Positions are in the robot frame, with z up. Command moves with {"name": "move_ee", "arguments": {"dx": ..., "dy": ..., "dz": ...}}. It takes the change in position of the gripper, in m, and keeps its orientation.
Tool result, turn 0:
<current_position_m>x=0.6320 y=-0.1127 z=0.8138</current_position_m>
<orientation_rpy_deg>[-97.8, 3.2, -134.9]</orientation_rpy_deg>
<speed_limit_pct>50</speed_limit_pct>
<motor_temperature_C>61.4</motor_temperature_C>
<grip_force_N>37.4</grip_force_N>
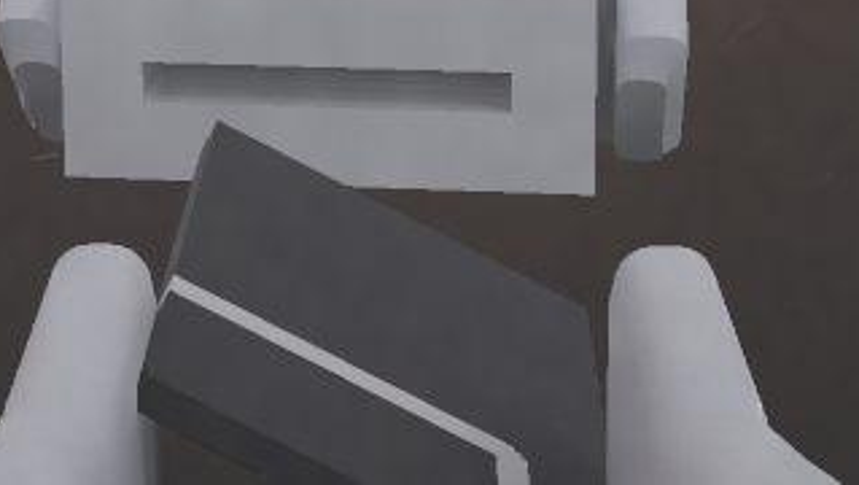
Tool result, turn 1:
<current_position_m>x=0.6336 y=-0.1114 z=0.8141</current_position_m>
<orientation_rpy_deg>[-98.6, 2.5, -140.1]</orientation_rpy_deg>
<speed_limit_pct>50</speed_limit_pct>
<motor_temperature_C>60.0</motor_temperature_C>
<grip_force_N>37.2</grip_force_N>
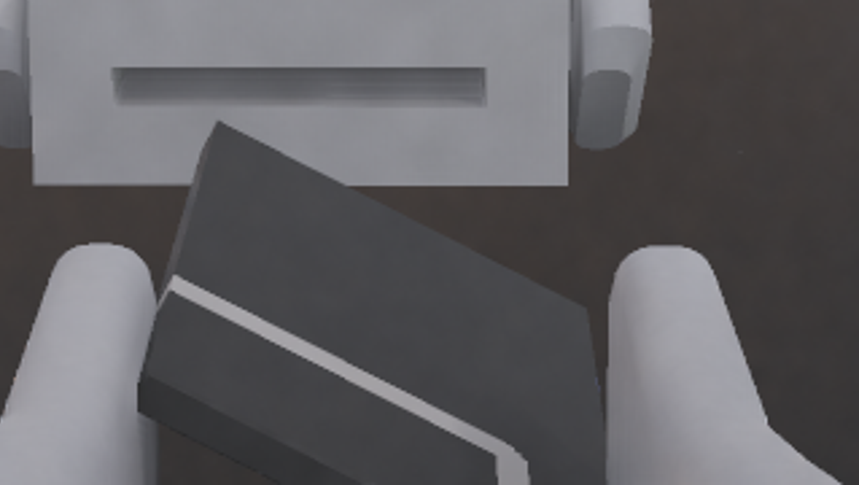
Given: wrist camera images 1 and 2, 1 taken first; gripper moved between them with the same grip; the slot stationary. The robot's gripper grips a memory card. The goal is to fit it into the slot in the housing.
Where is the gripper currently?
x=0.6336 y=-0.1114 z=0.8141
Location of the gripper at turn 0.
x=0.6320 y=-0.1127 z=0.8138
